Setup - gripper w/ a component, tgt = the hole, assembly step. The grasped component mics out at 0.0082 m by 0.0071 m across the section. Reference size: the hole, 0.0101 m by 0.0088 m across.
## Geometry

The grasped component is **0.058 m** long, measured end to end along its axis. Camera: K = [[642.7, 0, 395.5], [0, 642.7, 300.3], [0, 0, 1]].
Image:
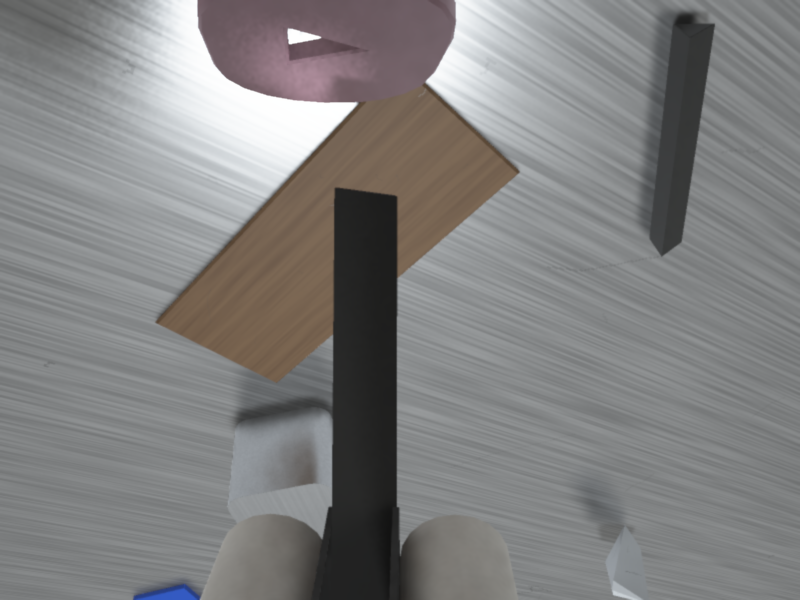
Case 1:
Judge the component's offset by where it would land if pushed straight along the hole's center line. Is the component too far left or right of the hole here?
right

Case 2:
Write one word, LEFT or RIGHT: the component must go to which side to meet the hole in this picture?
LEFT

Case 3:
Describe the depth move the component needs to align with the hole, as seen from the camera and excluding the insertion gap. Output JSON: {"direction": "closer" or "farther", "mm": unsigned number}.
{"direction": "closer", "mm": 2.6}

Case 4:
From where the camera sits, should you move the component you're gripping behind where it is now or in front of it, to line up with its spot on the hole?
In front

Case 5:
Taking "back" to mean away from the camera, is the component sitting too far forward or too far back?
too far back

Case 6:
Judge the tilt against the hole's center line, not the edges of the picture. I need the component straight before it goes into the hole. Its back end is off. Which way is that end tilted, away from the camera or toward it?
Toward the camera.

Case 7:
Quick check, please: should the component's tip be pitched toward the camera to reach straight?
Yes
